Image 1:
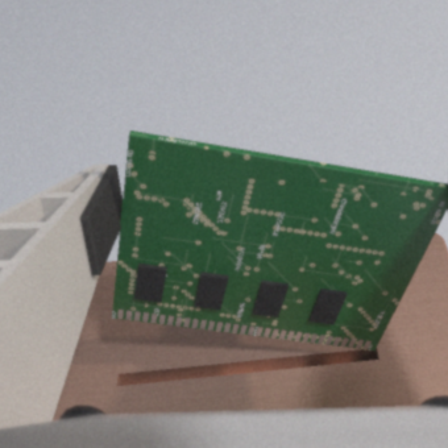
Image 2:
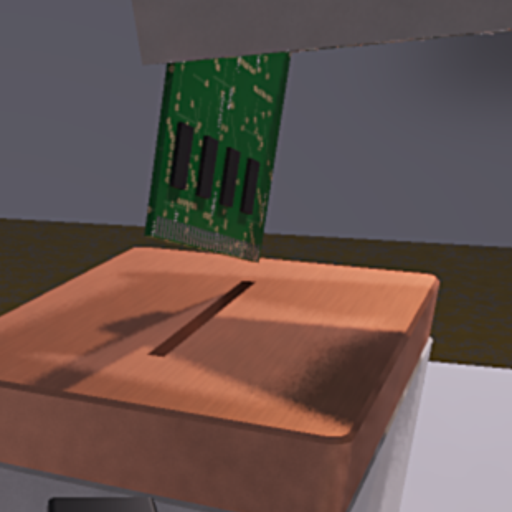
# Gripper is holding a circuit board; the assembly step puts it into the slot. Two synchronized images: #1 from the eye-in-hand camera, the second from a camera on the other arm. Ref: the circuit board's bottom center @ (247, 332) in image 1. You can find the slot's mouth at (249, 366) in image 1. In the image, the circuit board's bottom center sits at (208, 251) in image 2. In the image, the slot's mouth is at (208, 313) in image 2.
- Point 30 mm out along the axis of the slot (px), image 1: (238, 297)
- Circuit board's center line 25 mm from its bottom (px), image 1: (267, 268)
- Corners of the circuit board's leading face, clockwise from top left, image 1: (118, 313), (369, 345), (370, 350), (116, 319)
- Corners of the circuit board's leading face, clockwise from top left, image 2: (146, 236), (154, 237), (257, 262), (251, 262)
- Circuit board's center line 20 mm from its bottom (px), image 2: (222, 155)
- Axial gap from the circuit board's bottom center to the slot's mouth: 13.5 mm
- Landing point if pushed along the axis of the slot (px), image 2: (203, 312)
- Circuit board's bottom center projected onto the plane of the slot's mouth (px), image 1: (251, 361)

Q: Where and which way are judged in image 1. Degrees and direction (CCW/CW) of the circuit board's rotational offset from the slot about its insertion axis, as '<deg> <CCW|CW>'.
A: 4.6 CW

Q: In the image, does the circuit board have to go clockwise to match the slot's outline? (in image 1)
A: No.

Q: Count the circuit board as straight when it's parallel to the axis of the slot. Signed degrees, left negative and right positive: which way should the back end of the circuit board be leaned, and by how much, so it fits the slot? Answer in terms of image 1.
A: -15.1°

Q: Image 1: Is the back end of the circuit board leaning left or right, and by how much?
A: Right, 15.1°

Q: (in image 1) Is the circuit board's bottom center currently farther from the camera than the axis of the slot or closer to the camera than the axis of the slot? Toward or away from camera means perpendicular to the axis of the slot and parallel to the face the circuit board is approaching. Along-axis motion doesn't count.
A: Farther
